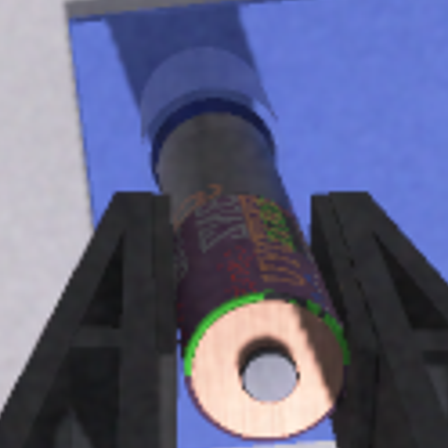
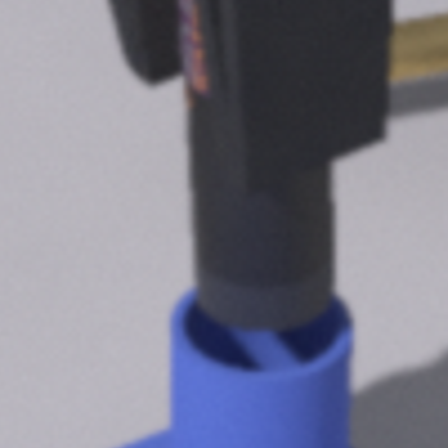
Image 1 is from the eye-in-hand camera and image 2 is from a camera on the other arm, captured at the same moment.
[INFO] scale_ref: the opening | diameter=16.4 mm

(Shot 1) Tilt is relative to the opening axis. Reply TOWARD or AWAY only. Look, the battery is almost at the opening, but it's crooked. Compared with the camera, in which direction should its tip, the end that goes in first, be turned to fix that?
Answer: AWAY
